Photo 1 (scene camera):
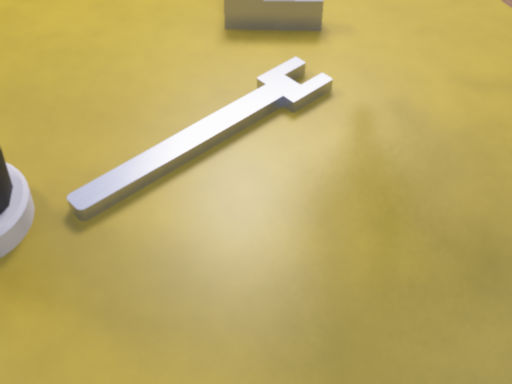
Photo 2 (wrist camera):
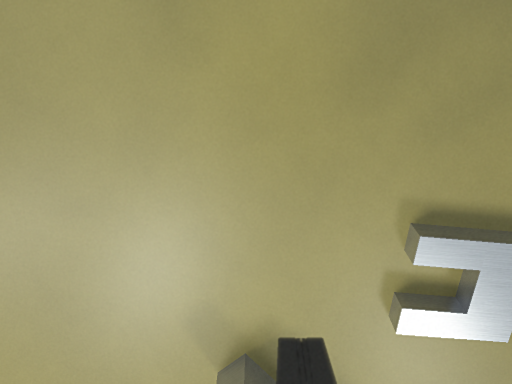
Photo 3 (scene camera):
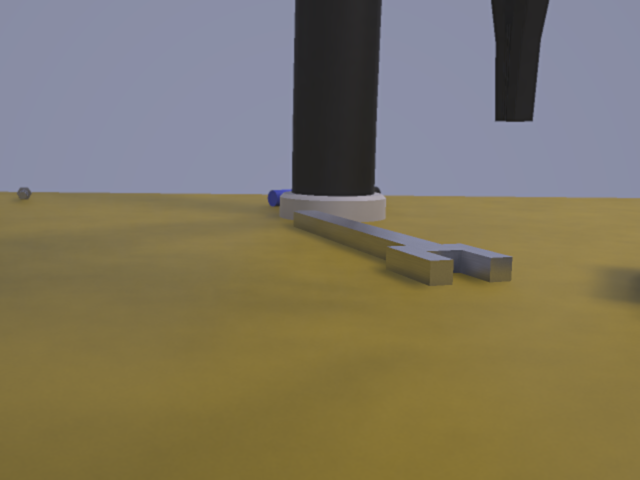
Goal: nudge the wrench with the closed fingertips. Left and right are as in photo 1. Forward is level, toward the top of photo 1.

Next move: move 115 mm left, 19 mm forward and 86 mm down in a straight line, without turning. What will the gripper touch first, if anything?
The table
